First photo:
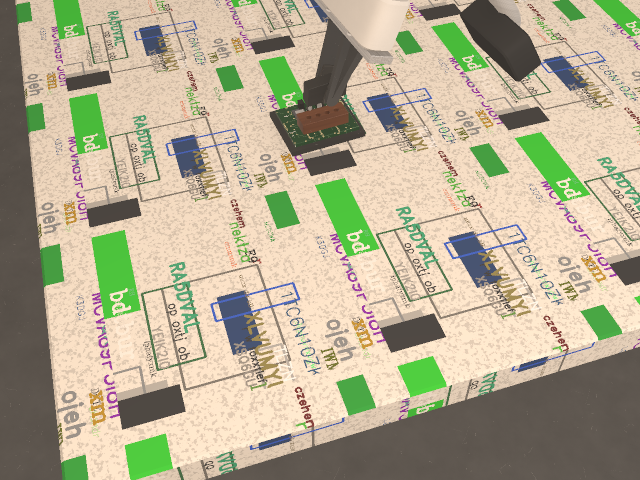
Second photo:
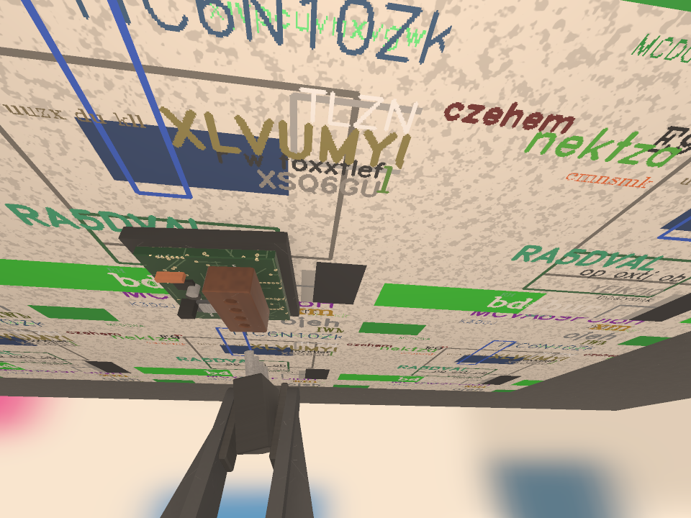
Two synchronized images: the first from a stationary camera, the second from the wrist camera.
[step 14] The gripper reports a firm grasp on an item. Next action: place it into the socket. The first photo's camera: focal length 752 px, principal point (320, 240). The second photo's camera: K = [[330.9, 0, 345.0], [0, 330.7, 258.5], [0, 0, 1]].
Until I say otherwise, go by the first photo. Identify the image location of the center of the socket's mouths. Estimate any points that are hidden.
(322, 113)

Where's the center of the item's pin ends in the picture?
(323, 104)

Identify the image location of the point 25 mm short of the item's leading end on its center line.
(325, 83)

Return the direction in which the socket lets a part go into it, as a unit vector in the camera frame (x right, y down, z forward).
[0.01, 0.66, 0.75]

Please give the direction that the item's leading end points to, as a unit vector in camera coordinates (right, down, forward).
[-0.06, 0.49, 0.87]

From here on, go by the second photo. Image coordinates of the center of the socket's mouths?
(238, 314)

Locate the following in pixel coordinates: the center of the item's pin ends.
(256, 360)

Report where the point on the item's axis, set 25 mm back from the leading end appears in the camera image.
(263, 434)

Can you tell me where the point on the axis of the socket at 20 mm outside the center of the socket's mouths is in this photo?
(228, 367)

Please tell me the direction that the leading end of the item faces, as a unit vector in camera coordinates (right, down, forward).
[-0.22, -0.84, 0.49]

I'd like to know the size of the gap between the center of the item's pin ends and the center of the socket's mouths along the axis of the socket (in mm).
16.7 mm

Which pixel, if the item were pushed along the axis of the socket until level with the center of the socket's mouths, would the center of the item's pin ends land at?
(263, 317)

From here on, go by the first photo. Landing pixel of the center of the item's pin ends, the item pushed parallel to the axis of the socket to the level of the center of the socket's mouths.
(323, 120)

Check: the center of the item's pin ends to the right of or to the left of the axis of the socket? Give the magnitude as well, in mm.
Right, 1.0 mm

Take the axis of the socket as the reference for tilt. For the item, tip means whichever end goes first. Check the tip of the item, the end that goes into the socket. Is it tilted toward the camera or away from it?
Away from it

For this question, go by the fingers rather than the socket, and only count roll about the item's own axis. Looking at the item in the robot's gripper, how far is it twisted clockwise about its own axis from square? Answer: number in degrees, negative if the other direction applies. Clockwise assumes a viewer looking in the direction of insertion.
0

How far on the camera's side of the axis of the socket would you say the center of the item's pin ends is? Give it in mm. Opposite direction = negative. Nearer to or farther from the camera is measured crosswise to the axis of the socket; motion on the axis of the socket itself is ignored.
9.4

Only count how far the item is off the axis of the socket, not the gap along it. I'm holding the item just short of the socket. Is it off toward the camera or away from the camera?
It's off toward the camera.

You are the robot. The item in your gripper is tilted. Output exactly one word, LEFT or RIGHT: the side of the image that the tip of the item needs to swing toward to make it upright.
RIGHT
